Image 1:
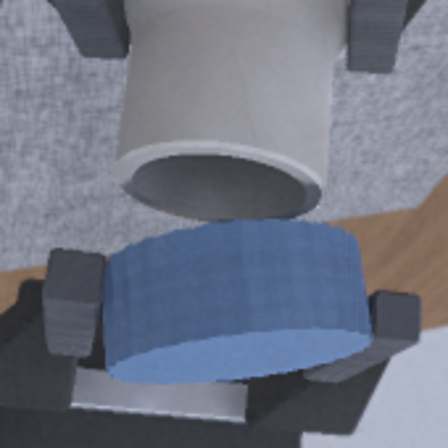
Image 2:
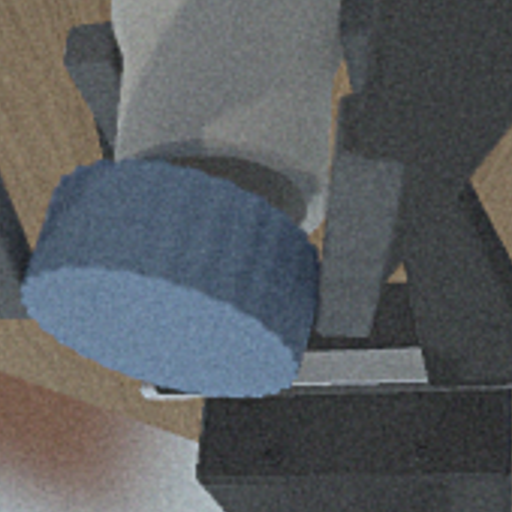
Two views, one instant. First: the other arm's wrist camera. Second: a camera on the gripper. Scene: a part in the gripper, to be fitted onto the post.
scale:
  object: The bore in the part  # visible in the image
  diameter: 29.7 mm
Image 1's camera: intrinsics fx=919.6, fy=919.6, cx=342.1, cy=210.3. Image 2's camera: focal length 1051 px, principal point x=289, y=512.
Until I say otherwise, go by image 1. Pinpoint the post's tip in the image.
x=220, y=189
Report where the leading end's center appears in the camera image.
x=232, y=260
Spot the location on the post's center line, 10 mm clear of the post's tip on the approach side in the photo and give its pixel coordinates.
x=213, y=260
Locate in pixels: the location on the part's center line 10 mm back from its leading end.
x=239, y=332
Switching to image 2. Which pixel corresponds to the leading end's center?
x=189, y=242
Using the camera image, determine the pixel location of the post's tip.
x=219, y=205
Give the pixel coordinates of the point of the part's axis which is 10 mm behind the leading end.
x=168, y=313
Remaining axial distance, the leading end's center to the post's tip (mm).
8.1 mm
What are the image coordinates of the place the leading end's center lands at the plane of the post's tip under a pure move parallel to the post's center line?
x=193, y=184
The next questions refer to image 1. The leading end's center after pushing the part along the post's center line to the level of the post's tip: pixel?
x=237, y=205
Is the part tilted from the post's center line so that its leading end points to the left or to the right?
Left
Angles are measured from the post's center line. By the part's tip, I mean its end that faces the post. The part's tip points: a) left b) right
a
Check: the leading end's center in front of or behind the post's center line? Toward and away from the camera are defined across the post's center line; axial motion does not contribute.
Behind
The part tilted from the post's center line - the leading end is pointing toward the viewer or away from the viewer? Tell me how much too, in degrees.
Toward, 1.2°
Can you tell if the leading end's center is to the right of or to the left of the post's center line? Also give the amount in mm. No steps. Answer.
Right, 2.5 mm
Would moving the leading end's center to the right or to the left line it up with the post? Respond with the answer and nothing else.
Left
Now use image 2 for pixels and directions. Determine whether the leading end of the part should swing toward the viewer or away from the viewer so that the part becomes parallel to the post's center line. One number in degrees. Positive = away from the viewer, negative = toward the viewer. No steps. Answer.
1.3
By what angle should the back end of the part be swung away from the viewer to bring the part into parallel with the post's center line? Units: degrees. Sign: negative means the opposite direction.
-1.3
